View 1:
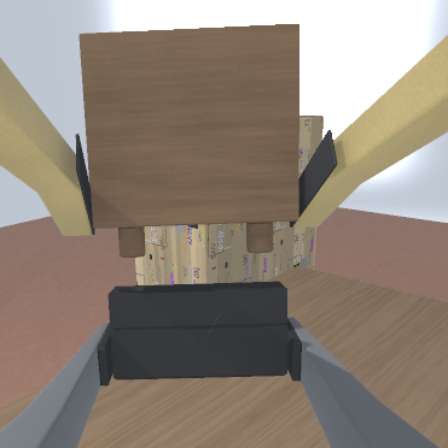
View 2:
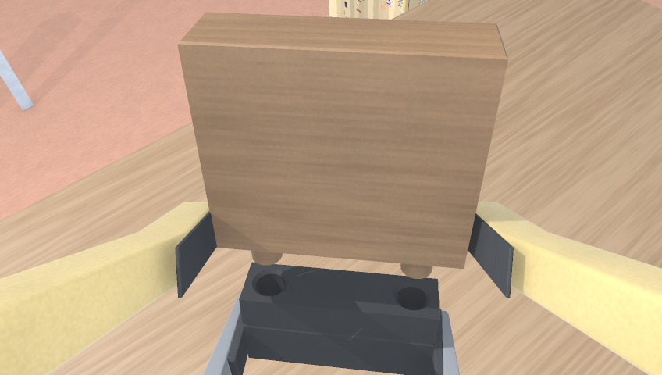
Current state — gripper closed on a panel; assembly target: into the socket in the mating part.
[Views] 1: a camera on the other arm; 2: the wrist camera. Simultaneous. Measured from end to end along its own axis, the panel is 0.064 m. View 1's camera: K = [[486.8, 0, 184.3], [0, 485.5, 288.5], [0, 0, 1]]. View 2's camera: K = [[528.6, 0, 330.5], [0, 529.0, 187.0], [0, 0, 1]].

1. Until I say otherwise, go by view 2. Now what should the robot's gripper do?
It's lined up and straight, so slide it straight in.
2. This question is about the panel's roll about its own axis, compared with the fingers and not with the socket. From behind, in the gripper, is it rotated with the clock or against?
with
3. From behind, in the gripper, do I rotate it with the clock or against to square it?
against
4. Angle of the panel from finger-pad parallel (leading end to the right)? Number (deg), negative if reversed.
0
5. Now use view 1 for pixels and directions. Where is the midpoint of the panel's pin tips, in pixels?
(196, 254)
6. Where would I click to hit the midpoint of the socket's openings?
(197, 287)
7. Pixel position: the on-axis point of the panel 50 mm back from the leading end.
(190, 87)
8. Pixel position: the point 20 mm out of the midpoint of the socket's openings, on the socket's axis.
(195, 224)
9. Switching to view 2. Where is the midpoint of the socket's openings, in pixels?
(340, 289)
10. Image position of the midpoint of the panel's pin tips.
(340, 262)
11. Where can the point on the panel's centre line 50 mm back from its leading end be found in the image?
(342, 95)
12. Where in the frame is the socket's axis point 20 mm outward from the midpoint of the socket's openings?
(341, 236)
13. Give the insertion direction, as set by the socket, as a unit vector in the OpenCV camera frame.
[0.00, 0.79, 0.61]
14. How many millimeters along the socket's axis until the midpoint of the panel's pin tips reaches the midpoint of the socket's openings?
10.7 mm
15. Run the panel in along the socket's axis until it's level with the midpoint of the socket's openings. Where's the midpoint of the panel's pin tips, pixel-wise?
(340, 289)
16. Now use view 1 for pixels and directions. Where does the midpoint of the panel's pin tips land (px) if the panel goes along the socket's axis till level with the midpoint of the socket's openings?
(197, 287)
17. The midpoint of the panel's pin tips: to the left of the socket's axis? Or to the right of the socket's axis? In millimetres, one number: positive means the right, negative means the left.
0.0
